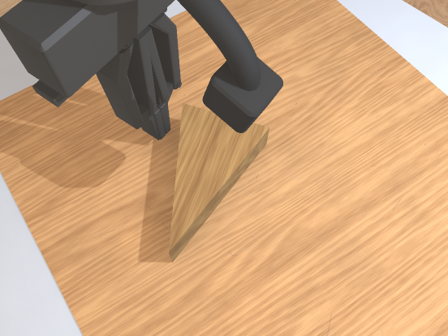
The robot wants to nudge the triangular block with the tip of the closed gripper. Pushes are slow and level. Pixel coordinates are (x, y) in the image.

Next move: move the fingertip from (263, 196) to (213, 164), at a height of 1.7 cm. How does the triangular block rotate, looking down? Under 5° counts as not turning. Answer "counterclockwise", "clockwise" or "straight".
straight

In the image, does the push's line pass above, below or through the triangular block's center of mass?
Through it

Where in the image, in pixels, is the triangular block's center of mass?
(208, 164)
